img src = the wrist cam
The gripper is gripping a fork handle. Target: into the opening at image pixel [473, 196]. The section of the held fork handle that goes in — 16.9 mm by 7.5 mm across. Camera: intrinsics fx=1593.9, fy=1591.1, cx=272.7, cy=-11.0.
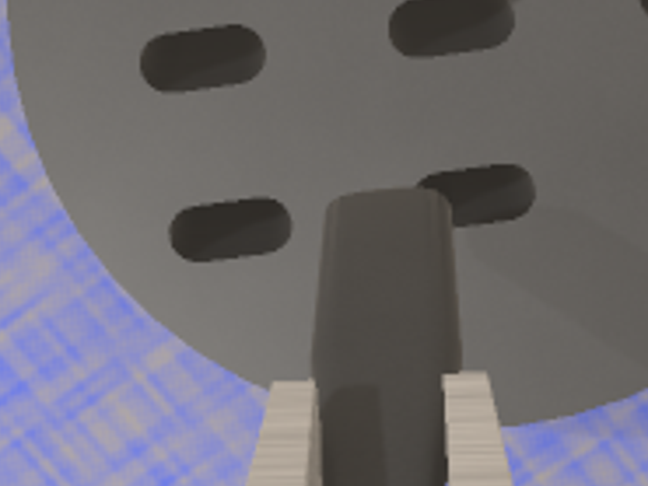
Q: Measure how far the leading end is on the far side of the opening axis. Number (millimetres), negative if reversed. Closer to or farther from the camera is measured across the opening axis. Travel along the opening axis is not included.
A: -9.5
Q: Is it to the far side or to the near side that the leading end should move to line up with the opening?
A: Far side
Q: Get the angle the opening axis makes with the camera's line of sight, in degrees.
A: 21.2°
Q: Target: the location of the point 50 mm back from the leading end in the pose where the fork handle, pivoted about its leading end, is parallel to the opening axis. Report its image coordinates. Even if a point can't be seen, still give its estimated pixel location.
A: [419, 374]
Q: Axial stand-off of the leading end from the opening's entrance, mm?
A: 19.3 mm
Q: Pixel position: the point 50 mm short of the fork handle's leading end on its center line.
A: [385, 414]
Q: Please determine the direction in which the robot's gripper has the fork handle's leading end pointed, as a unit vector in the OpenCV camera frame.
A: [0.07, -0.31, 0.95]
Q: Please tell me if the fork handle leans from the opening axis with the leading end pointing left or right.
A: Right
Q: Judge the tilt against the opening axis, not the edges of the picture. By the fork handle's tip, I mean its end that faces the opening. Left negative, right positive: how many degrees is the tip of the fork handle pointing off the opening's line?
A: 5.2°
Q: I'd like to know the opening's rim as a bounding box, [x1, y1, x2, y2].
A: [411, 163, 535, 229]
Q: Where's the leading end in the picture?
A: [387, 203]
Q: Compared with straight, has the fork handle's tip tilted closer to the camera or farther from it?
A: Closer to the camera.
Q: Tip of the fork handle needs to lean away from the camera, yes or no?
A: Yes
